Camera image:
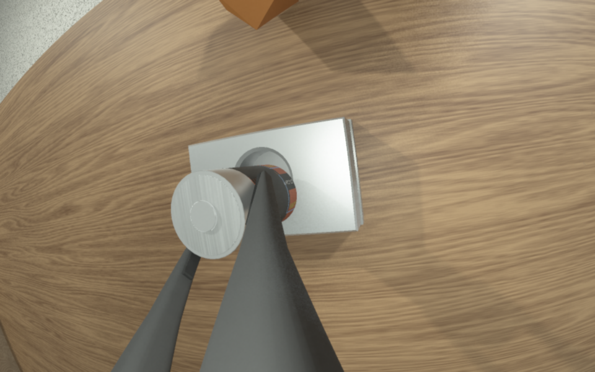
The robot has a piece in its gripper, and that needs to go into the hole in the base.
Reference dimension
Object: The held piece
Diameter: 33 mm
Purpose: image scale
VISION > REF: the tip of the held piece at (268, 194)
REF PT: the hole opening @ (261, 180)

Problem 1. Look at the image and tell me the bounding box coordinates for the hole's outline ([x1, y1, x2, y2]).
[235, 150, 289, 209]
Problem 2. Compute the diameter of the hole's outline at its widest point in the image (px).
59 px
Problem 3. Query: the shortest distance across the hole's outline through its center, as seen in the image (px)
53 px
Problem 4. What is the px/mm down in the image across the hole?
1.7
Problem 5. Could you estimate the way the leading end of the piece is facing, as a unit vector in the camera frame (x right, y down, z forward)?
[0.29, -0.10, 0.95]
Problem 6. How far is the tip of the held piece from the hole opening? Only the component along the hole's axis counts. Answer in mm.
8.8 mm
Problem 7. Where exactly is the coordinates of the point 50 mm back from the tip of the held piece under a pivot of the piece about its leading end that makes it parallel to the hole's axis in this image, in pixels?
(219, 210)
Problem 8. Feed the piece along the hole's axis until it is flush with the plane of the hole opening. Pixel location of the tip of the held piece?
(274, 192)
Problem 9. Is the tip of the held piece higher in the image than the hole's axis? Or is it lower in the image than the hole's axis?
lower
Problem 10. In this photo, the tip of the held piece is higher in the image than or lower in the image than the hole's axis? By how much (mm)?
lower, 9.0 mm
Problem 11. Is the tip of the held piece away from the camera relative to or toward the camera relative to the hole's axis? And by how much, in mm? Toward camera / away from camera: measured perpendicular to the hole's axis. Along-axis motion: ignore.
toward, 5.5 mm
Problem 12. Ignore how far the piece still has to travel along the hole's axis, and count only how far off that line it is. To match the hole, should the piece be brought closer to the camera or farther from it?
Farther
